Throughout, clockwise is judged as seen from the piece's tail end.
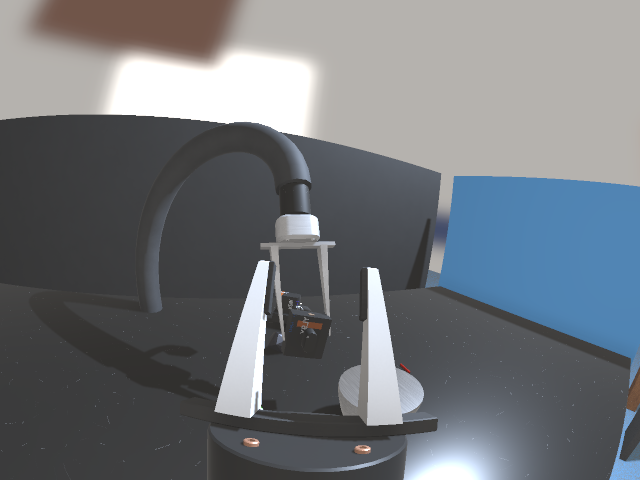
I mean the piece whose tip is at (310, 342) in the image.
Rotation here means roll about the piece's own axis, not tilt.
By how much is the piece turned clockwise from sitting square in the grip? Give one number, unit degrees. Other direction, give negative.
-14
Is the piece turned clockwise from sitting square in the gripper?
no
